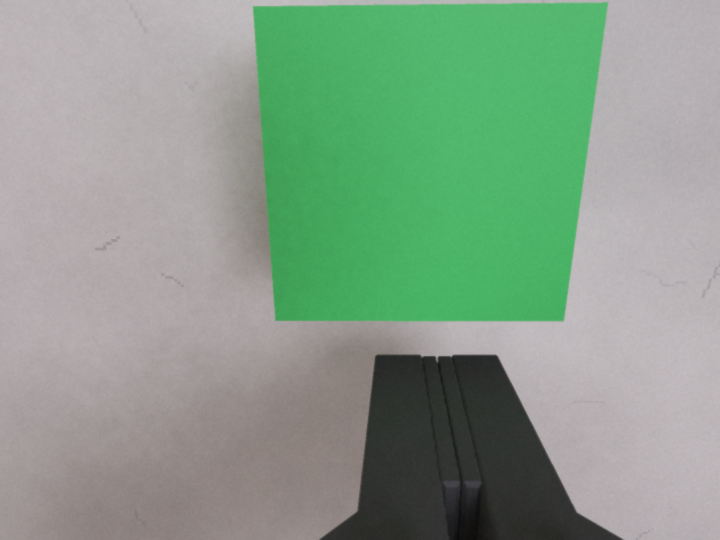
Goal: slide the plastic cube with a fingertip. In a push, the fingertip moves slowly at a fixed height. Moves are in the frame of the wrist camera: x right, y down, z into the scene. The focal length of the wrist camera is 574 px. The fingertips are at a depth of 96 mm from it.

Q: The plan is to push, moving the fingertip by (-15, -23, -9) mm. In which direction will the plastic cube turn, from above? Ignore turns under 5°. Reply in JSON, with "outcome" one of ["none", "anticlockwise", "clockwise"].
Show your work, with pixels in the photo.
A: The push goes from (434, 403) to (341, 261).
In the photo, it goes mostly up.
The center of mass is at (413, 150). Projected to the push's height, it's at (420, 170).
The push's line passes left of the center of mass.
Pushing up, left of the center of mass, turns it clockwise.
Answer: {"outcome": "clockwise"}

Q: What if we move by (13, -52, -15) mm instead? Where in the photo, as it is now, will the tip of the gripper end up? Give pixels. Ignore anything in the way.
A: (537, 57)

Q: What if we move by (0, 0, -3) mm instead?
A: (436, 407)
